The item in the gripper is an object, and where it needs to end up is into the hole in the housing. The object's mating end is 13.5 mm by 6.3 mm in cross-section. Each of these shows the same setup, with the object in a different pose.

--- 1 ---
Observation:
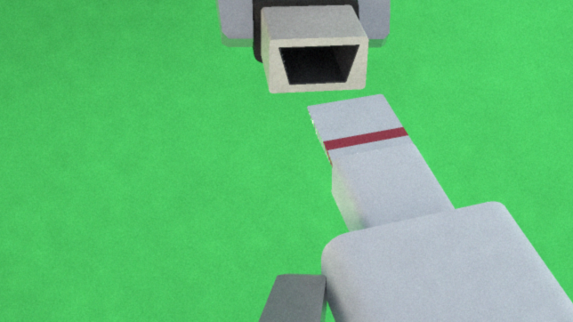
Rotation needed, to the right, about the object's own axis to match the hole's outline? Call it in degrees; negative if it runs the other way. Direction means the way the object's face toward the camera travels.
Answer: +3.0
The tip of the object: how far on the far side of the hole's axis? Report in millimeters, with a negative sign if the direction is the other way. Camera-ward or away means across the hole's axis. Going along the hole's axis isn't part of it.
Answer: -3.1
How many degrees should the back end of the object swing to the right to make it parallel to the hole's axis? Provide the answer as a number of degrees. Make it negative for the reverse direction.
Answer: -5.0
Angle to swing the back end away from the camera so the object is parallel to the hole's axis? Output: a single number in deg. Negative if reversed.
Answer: -7.8
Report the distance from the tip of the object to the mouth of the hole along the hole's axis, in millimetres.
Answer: 25.5

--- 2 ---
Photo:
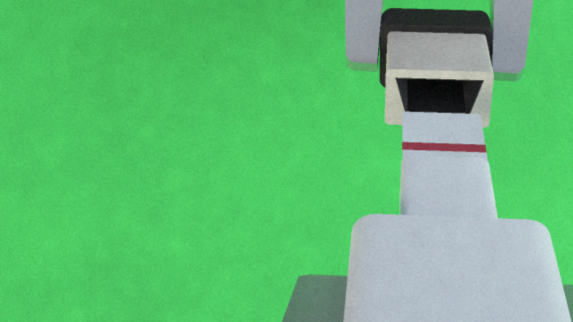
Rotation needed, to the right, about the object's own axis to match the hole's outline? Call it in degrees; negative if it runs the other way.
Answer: 0.0
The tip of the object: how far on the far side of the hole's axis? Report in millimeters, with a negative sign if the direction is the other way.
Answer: 0.0
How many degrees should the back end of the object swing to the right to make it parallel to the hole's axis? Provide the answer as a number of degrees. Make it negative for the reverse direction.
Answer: 0.0
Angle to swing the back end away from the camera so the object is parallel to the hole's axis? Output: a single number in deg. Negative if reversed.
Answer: 0.0
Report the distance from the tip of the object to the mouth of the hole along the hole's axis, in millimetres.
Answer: 10.2

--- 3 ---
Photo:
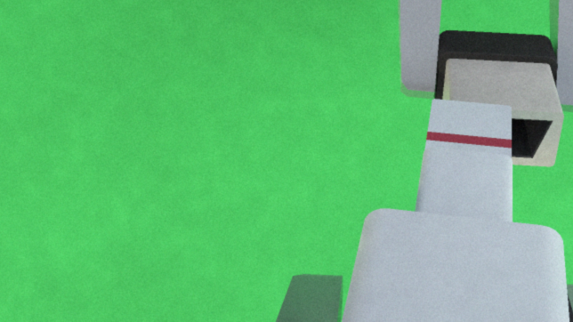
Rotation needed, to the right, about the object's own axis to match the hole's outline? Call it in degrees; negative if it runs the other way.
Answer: +1.5
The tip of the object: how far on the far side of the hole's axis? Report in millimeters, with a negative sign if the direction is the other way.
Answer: -6.0
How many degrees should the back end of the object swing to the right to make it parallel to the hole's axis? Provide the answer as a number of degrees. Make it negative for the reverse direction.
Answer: +5.9
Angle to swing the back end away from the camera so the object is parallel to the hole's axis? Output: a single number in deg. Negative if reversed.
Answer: +1.5
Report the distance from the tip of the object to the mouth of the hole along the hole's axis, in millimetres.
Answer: 0.8

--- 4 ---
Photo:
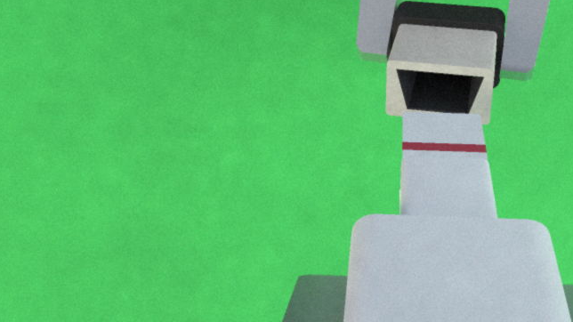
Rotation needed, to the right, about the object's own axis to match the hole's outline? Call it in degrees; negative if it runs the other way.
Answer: 0.0
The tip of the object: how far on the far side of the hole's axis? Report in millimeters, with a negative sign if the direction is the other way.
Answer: +0.7
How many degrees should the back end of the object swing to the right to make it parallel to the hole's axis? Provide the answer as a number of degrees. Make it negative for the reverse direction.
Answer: -7.3
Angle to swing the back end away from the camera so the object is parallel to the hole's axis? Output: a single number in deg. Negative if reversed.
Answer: +1.0
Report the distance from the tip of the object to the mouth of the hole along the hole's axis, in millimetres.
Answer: 10.8

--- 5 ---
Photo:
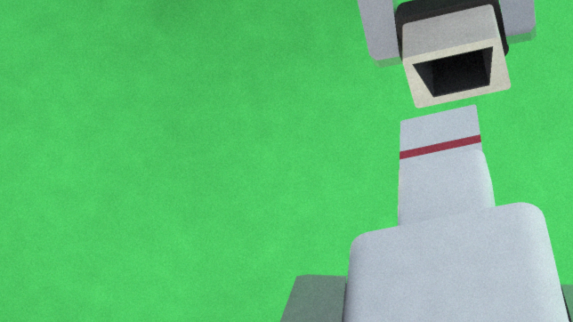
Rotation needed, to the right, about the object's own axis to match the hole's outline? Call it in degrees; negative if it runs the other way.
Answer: +0.9
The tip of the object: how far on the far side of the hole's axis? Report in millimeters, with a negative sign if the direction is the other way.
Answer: -1.5
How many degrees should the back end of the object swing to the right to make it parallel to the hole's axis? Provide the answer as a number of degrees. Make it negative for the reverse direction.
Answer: +0.4
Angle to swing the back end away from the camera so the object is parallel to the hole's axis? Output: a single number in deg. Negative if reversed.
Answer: -0.2
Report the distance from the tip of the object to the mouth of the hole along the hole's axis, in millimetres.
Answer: 21.9

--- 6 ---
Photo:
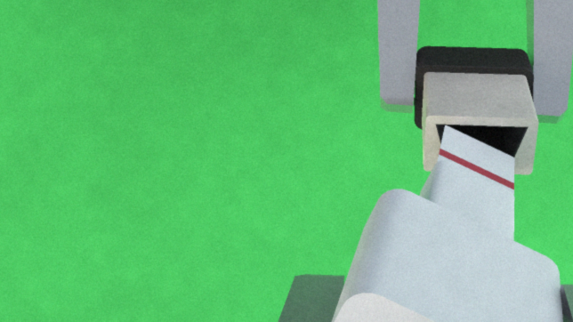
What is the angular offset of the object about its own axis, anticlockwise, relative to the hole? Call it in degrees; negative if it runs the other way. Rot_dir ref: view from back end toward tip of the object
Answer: -21.8
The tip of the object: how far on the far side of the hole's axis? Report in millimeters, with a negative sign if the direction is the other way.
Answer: +0.5
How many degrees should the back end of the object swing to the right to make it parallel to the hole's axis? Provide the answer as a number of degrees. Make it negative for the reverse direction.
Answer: +6.3
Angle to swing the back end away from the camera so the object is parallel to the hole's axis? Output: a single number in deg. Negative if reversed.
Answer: +8.8
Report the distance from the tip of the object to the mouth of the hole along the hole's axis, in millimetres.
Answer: 1.8

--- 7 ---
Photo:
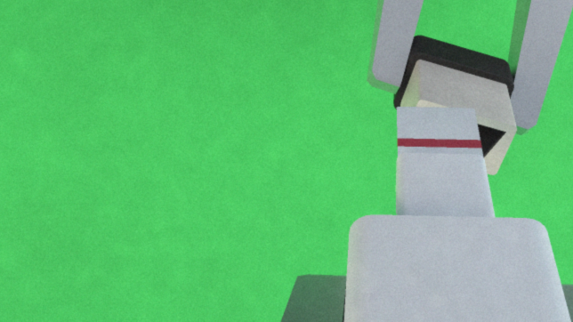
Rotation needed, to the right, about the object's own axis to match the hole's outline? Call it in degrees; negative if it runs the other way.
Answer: +16.3
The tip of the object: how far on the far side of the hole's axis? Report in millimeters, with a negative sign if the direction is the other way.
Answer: -10.4
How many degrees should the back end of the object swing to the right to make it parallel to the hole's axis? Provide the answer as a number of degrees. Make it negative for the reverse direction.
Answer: -0.9
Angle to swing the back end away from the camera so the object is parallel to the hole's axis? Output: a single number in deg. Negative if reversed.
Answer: -1.5
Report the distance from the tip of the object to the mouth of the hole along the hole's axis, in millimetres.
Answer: 10.0

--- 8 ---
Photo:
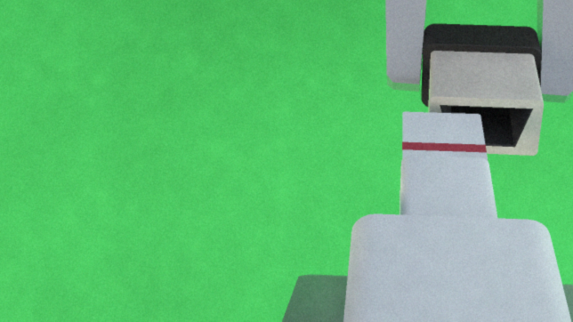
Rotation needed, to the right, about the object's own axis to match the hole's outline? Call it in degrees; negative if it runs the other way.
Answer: -0.6
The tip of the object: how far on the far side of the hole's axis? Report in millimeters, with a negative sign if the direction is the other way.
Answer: -1.9
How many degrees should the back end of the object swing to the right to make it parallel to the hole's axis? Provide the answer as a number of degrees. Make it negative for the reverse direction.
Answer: -2.1
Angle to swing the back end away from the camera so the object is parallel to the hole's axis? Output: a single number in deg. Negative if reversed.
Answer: +2.9
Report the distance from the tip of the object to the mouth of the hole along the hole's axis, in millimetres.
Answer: 2.5
